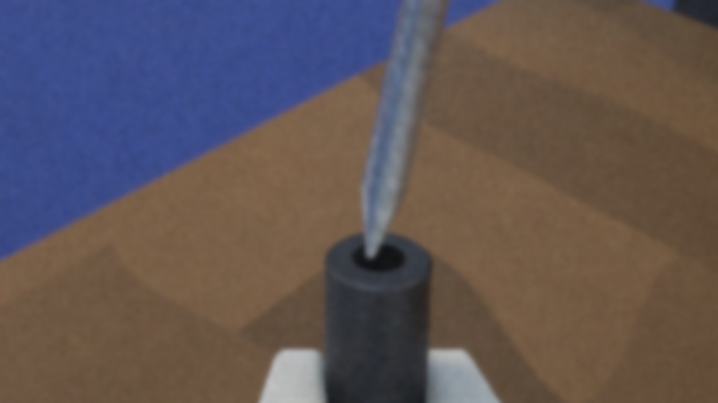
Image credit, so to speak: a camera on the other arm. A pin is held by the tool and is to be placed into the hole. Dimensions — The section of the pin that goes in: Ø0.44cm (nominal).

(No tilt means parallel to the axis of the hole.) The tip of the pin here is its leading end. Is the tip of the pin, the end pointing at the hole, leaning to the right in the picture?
No

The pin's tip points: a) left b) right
a

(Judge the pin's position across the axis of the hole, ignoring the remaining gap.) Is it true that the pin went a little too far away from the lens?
No

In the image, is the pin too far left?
Yes

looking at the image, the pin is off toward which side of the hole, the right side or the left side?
the left side

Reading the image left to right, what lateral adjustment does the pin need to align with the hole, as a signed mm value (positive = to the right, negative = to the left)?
+0.9 mm

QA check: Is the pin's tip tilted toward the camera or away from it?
The tip is tilted 6° toward the camera.

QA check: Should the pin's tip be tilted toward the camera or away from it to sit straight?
The tip should be tilted 6° away from the camera.
